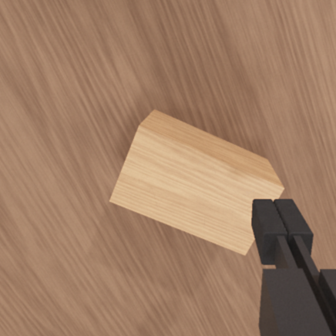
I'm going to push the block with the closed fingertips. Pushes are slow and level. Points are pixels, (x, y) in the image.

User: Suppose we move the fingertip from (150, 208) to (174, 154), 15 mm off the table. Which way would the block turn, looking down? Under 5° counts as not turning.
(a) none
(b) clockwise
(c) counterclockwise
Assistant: b
